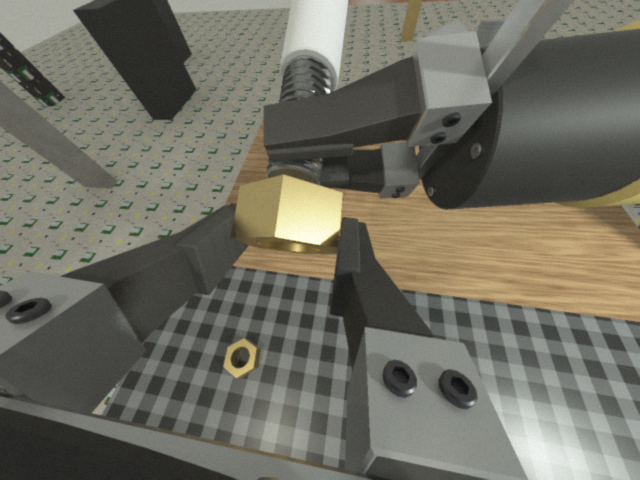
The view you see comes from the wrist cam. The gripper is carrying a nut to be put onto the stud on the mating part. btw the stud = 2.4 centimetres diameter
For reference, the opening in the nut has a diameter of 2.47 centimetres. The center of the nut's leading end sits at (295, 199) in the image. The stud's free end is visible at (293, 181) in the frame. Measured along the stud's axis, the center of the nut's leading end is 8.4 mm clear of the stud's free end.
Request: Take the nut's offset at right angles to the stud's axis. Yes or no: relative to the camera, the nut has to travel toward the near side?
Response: No
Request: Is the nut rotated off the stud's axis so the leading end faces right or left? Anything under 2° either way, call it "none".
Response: none
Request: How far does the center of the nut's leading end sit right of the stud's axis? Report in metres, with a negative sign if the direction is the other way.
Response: 0.0020
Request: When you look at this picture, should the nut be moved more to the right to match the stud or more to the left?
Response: left
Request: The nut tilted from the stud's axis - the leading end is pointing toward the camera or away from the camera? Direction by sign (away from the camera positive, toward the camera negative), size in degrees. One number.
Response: 0
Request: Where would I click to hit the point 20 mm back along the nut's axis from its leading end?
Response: (289, 246)
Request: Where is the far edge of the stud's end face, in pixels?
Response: (292, 190)
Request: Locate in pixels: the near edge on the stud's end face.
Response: (294, 170)
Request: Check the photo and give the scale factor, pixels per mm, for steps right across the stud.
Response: 2.3
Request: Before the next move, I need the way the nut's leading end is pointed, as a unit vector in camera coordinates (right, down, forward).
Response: [0.10, -0.98, 0.17]
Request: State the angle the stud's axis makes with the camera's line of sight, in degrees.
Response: 66°
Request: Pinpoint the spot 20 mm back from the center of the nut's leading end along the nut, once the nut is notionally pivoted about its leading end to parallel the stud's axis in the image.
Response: (288, 246)
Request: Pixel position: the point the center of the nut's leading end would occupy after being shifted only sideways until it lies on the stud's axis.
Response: (290, 200)
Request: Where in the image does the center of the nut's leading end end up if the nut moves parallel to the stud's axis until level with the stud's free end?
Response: (298, 180)
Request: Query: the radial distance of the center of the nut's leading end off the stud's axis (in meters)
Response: 0.0028 m
